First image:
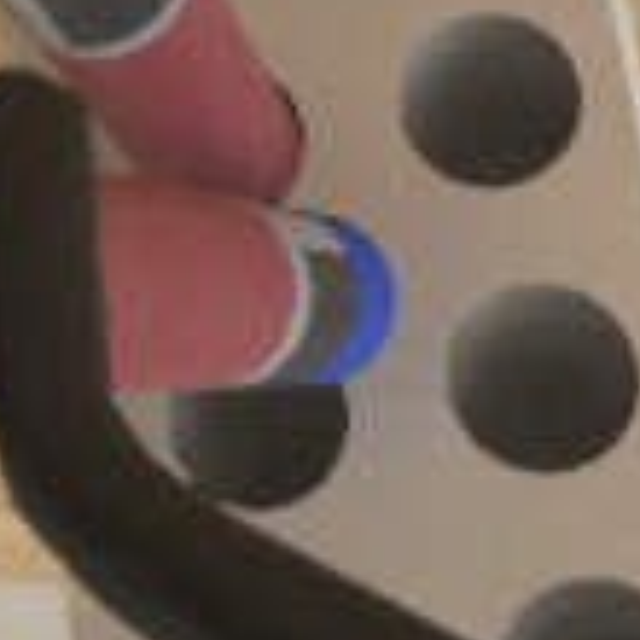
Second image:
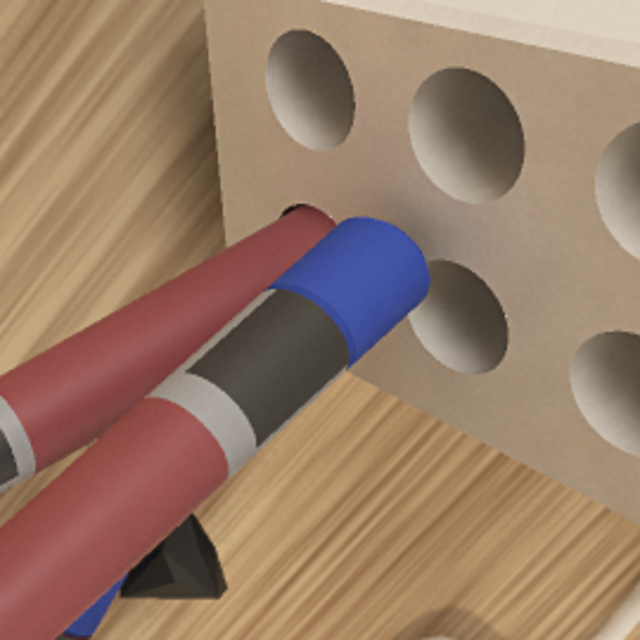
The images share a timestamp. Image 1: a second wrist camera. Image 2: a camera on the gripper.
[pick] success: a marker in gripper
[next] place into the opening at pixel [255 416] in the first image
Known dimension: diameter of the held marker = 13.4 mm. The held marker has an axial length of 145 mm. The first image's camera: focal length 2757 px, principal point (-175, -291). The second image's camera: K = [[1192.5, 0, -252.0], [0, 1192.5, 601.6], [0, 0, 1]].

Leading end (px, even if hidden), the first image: (315, 298)
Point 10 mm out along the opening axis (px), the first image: (235, 394)
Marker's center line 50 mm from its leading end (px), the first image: (134, 284)
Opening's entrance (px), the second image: (454, 318)
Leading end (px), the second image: (383, 259)
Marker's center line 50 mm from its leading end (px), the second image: (83, 531)
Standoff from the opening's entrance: 3 mm
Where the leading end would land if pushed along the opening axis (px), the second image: (402, 248)
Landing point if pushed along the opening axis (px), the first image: (319, 305)
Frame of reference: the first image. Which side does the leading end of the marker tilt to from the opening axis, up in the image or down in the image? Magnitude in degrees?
Up, 10°
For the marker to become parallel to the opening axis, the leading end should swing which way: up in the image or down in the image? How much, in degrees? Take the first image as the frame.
Down, 10°
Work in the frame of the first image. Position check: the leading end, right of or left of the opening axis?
Right
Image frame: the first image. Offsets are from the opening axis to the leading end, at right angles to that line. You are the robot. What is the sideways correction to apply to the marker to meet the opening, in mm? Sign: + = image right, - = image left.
-6 mm
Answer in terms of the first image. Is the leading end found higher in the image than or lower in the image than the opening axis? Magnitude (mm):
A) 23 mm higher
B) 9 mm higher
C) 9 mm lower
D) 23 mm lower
B
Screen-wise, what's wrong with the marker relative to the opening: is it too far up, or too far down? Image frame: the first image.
It's too far up on the screen.
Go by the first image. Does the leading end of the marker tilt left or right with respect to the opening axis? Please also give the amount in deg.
Right, 6°
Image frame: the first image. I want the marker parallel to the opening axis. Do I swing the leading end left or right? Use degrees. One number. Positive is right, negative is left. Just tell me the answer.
-6
